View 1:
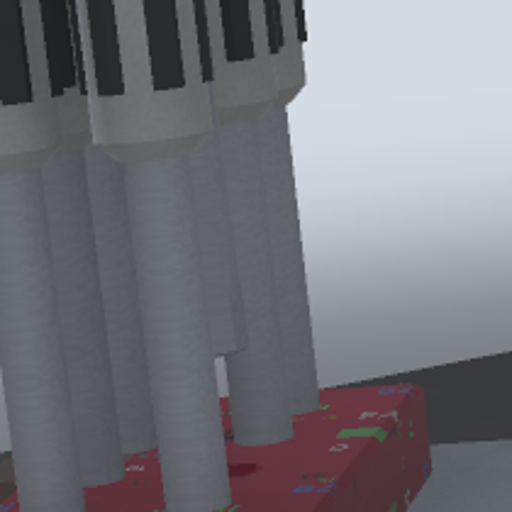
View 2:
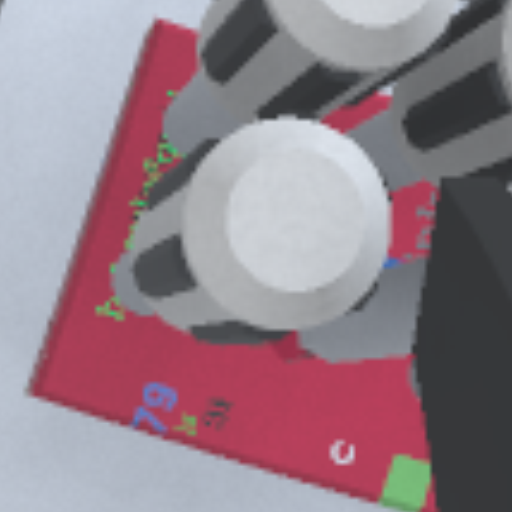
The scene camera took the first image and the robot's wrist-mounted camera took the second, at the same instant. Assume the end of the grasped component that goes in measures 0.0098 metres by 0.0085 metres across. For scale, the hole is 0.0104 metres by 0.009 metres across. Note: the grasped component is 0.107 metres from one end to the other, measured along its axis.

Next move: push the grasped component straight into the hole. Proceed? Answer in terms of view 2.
No. Turn the grasped component 19 deg clockwise, as seen from its back end. Then slide it straight in.
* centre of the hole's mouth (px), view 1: [233, 470]
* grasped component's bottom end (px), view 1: [219, 353]
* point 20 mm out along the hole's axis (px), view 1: [218, 345]
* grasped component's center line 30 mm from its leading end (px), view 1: [191, 162]
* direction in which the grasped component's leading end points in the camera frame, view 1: [0.14, 0.98, 0.17]
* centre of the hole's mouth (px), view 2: [297, 328]
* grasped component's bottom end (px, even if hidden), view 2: [329, 324]
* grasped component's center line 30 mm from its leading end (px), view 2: [396, 311]
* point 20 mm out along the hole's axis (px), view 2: [331, 324]
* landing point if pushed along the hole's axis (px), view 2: [297, 328]
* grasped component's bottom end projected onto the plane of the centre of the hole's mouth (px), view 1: [233, 470]
